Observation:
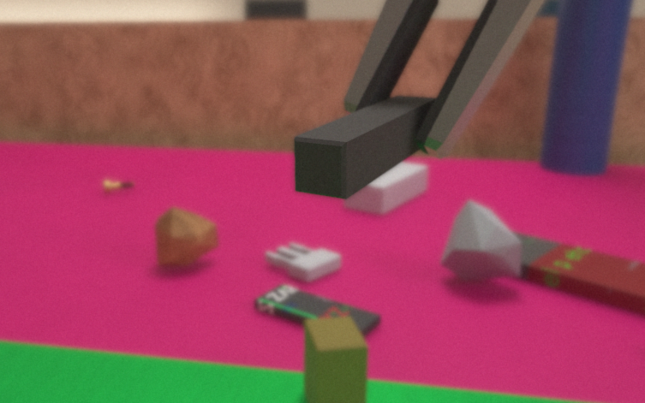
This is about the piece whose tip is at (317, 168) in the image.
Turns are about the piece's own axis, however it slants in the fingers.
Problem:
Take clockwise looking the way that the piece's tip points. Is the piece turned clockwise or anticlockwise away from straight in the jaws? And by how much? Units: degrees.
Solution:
19 degrees clockwise
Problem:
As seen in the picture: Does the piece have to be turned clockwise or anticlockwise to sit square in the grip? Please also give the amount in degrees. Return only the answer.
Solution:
19 degrees clockwise
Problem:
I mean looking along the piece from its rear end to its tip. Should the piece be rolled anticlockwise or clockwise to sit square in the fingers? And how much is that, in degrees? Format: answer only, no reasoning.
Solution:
19 degrees anticlockwise
